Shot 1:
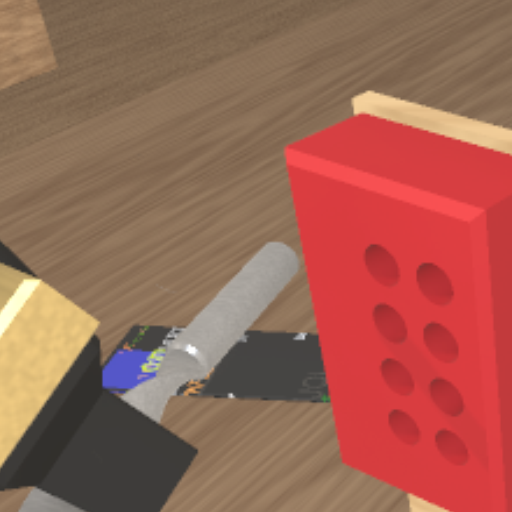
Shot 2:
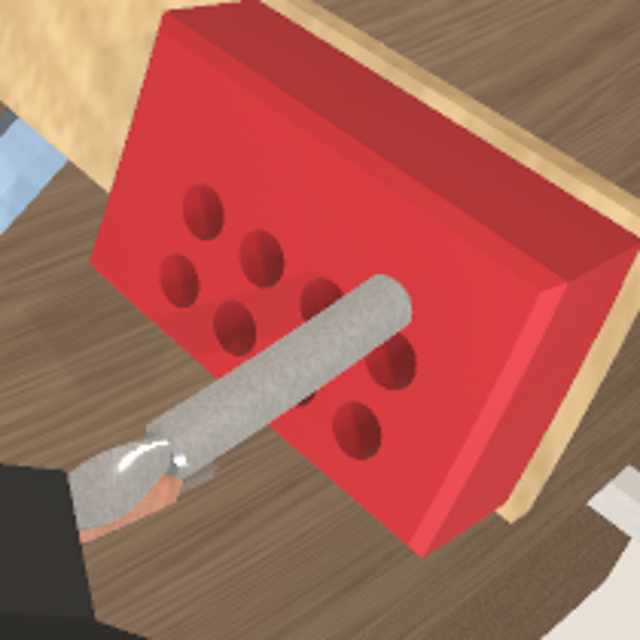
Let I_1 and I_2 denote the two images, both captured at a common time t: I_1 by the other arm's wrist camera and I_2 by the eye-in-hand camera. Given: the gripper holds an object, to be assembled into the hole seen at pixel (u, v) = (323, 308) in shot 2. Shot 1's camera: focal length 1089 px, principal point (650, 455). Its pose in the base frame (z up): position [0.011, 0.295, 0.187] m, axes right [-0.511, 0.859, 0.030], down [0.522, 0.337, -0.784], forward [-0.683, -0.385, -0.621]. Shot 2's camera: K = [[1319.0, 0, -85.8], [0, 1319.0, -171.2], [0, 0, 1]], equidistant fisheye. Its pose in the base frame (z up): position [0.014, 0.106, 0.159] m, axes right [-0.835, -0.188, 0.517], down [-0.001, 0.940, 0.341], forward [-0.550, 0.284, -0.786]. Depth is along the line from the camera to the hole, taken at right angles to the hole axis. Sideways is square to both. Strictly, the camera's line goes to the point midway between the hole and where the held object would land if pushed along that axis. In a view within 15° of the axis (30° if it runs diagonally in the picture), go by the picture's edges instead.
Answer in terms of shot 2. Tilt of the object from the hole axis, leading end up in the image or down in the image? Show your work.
Leading end at (394, 297)
30 mm back along its center line: (151, 460)
If it were straight, that would be at (175, 383)
The difference has a component of 67.6 px down in the image
At about 11.42 px/mm, that's 67.6 / 11.42 = 5.9 mm
Its back end leans asin(5.9 / 30) = 11° that way, so its leading end points up in the image
Answer: Up
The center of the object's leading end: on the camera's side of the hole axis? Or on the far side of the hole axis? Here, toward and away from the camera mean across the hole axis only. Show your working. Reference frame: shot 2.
Shot 2: leading end at (394, 297), hole at (323, 308)
Shot 1: leading end at (282, 257), hole at (389, 323)
Let g be the gap along the axis, d the offset away from shot 2's camera, and s the offset downward in shot 2
s ≈ 1.8 mm
In shot 2 it looks -6.8 mm out along the axis: 0.67 g + 0.74 d - 0.01 s = -6.8
In shot 1 it looks 7.6 mm out along the axis: 0.8 g - 0.12 d - 0.59 s = 7.6
Solving: g = 8.3 mm, d = -16.7 mm
Answer: Camera's side
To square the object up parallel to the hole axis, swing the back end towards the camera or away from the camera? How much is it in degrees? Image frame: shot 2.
Towards, 17°
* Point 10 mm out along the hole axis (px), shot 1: (345, 352)
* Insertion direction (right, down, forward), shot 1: [0.51, -0.52, 0.68]
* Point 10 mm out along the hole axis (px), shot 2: (263, 330)
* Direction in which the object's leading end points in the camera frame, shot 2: [0.86, -0.32, 0.40]
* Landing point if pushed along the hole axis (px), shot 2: (442, 277)
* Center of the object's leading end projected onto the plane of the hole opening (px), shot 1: (321, 236)
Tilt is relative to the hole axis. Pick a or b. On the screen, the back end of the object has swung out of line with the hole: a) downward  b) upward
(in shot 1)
a
